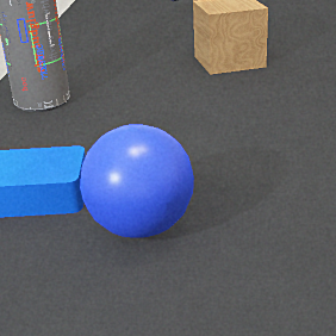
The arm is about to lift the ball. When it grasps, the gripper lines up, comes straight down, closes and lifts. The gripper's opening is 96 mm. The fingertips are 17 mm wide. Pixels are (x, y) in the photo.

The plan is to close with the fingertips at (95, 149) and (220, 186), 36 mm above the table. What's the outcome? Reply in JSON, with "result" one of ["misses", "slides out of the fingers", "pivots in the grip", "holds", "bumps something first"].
{"result": "holds"}
